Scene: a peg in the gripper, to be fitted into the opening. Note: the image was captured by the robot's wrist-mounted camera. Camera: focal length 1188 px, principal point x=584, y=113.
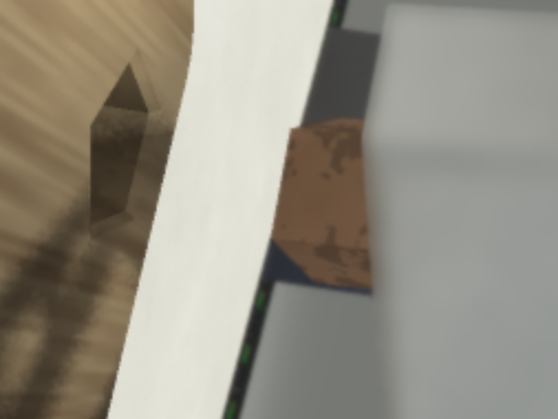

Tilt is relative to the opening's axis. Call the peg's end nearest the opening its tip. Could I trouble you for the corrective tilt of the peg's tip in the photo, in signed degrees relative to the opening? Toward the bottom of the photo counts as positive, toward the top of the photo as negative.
-3°

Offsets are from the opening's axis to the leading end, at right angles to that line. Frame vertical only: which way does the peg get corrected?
Toward the top

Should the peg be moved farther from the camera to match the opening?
Yes

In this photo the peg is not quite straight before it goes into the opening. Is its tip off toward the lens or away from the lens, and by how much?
Away from the lens, 19°

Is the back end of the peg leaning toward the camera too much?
Yes

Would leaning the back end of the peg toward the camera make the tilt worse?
Yes
